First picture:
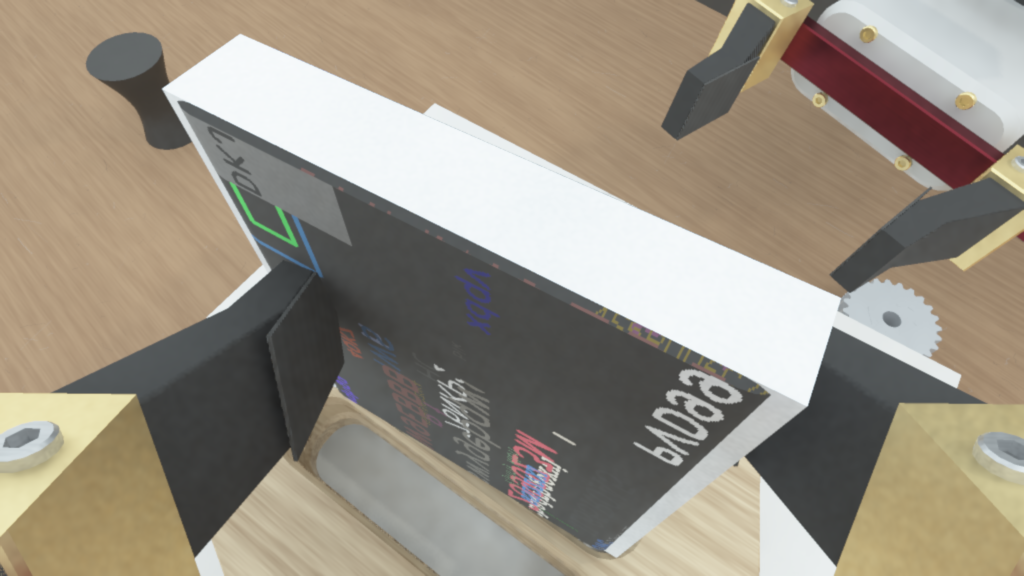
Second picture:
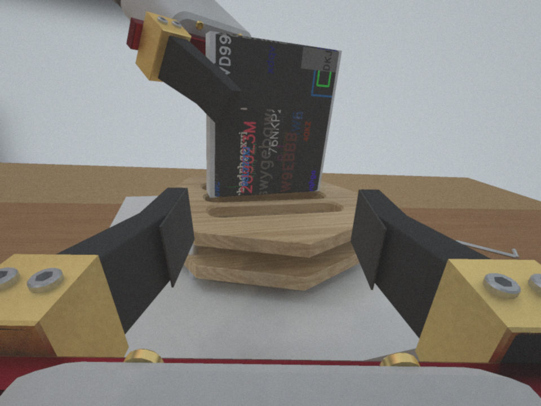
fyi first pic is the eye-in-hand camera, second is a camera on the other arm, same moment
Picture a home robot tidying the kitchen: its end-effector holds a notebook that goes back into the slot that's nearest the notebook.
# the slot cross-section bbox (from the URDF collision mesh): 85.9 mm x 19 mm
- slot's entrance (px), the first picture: (490, 427)
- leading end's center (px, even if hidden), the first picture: (476, 440)
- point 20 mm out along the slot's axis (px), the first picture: (486, 402)
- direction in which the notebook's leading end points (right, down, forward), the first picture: [-0.03, 0.54, 0.84]
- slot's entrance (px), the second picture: (267, 195)
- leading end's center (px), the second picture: (266, 190)
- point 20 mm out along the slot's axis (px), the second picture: (269, 167)
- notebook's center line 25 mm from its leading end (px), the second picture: (269, 156)
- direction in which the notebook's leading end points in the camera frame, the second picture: [-0.08, 0.92, 0.39]
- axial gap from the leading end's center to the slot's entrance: 0.2 cm
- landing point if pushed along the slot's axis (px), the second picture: (266, 193)
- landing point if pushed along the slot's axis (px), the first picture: (477, 443)
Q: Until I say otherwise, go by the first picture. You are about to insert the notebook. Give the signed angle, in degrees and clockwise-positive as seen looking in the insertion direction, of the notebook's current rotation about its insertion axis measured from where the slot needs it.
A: -5°
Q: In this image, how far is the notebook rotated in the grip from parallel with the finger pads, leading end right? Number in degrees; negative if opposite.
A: -2
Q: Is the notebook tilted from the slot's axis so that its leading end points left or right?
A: left
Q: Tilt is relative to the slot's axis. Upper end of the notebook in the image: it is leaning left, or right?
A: right
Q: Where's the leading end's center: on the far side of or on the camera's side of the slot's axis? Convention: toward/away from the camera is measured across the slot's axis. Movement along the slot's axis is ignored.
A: camera's side
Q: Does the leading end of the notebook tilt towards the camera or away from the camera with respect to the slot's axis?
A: towards
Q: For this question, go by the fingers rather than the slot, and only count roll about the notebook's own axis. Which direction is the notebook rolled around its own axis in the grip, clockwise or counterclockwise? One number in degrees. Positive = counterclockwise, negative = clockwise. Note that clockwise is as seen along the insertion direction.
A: -29
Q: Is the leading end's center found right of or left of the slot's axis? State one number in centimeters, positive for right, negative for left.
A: -0.4
